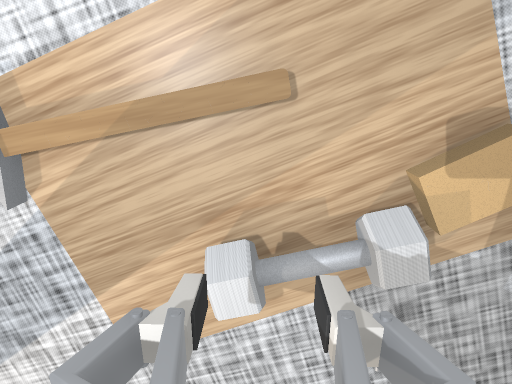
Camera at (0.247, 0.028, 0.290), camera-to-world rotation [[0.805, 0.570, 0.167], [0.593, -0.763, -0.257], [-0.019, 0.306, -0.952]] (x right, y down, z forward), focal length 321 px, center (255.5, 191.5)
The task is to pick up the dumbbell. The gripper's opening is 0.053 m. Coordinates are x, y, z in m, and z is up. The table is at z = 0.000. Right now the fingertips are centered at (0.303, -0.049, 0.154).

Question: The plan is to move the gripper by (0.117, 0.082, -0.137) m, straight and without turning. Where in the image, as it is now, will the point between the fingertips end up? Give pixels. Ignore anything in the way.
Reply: (421, 204)

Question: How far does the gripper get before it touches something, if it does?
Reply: About 0.164 m

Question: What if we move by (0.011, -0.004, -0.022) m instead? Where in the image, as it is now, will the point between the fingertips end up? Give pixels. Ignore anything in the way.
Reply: (272, 282)

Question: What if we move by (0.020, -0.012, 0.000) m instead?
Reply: (277, 326)
